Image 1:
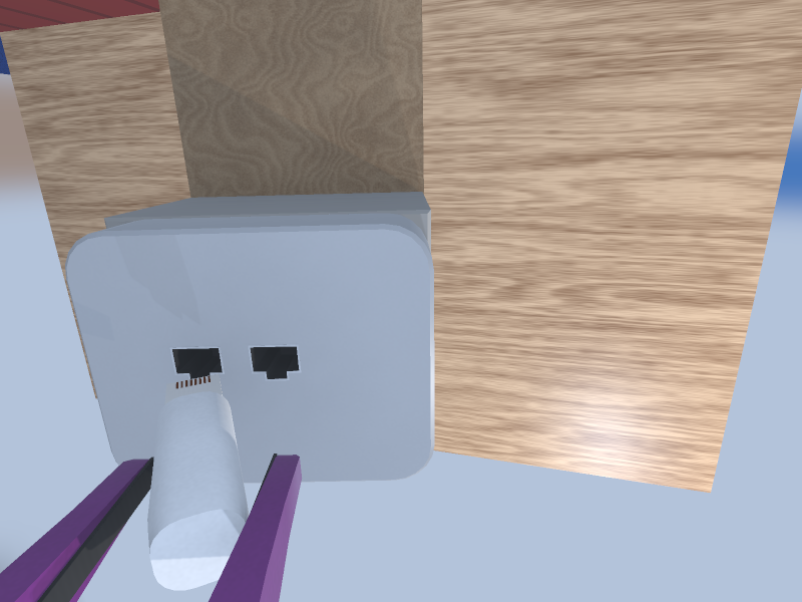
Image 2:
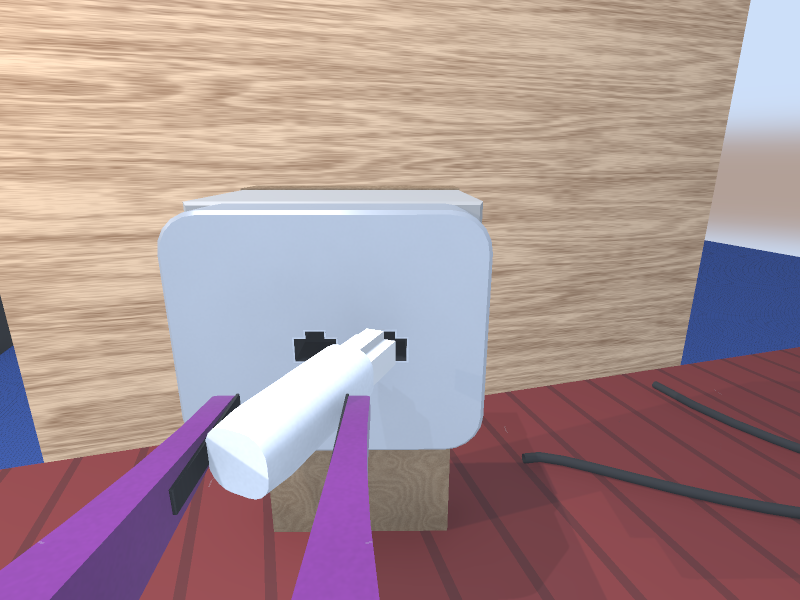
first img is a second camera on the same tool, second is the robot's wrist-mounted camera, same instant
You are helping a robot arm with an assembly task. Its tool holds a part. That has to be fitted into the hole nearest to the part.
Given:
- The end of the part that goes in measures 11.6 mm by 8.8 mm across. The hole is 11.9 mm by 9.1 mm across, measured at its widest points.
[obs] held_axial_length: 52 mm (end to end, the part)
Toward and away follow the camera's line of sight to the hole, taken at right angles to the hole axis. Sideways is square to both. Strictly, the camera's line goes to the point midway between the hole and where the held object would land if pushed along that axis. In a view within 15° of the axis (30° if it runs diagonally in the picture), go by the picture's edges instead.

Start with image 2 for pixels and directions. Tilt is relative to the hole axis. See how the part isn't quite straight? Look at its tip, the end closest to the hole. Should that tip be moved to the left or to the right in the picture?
Left

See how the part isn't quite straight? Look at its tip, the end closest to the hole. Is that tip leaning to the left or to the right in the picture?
Right

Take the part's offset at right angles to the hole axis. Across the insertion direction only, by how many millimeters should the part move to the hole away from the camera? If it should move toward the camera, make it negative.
+3.7 mm

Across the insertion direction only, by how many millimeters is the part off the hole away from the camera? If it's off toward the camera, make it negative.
-3.7 mm

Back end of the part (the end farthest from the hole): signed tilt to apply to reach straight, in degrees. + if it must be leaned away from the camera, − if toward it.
-2°

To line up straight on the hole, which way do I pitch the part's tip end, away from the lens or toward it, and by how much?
Away from the lens, 2°
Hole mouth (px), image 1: (197, 360)
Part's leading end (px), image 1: (195, 390)
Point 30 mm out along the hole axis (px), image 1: (133, 427)
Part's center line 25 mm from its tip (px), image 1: (197, 446)
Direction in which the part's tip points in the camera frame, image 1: [-0.40, -0.27, 0.87]
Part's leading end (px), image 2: (375, 348)
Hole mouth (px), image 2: (385, 349)
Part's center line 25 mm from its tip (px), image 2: (325, 390)
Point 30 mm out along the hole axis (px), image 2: (383, 402)
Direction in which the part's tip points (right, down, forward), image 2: [0.40, -0.27, 0.88]
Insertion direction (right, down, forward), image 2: [-0.01, -0.29, 0.96]
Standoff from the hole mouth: 8.5 mm
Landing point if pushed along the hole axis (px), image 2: (377, 337)
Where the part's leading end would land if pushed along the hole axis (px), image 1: (209, 374)
